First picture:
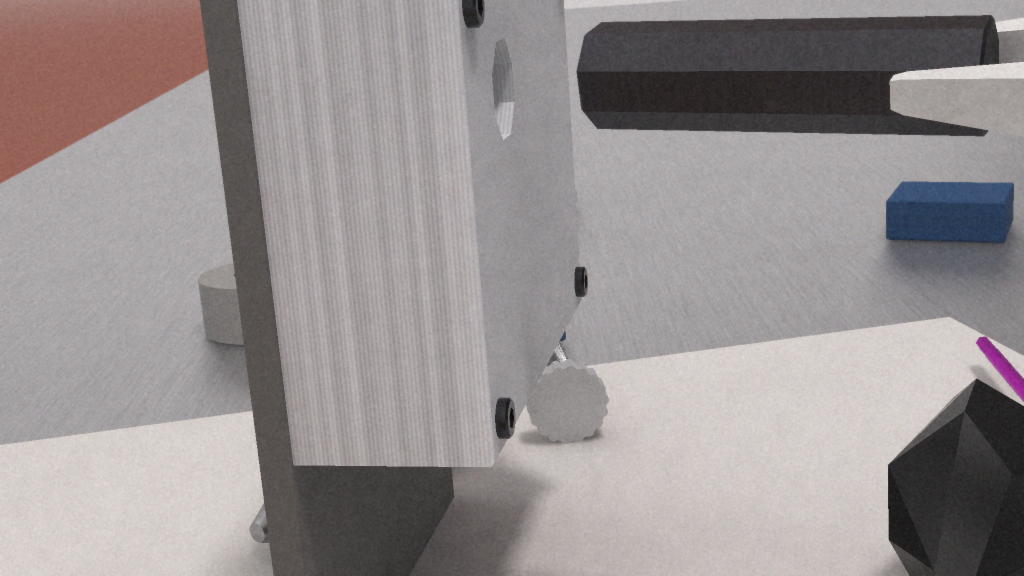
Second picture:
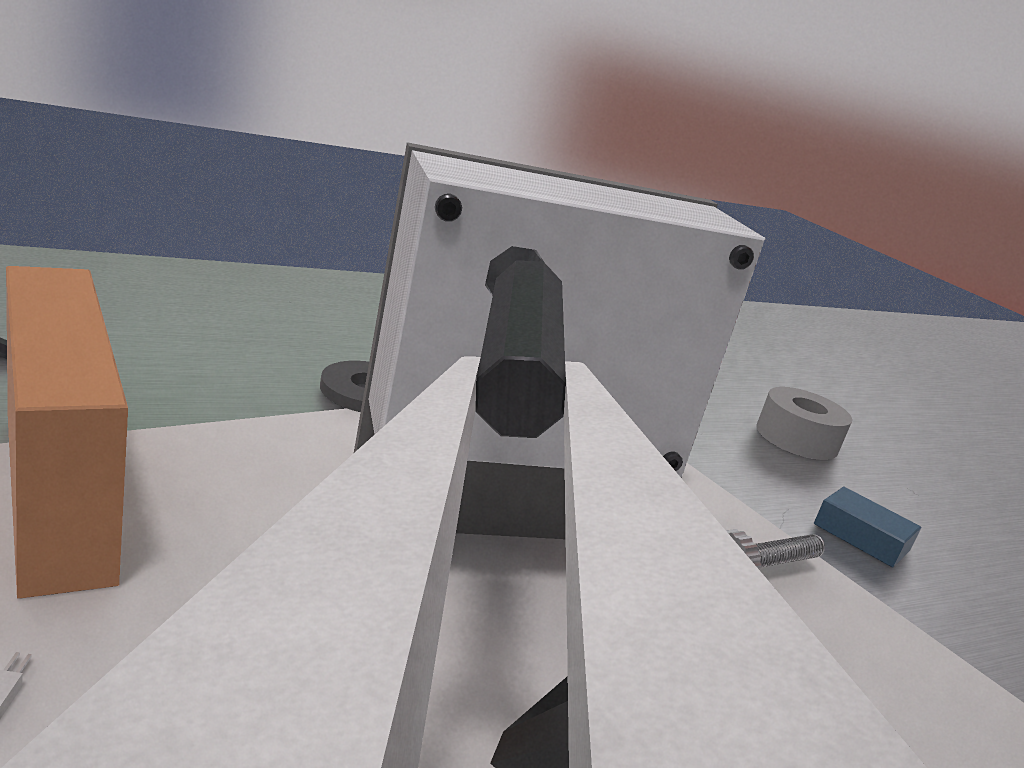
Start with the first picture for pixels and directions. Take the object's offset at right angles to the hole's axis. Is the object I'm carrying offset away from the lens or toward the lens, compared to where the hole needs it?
It's offset toward the lens.

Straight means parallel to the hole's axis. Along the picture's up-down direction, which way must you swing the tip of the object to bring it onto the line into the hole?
Downward

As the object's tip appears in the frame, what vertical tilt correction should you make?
Tip tilted down

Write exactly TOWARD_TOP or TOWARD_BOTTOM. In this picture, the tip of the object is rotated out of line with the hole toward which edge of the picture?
TOWARD_TOP

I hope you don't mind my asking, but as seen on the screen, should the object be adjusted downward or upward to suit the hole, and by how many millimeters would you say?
Downward, 1.3 mm

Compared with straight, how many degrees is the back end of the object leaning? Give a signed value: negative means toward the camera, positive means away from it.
-15°

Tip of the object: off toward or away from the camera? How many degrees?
Away, 15°
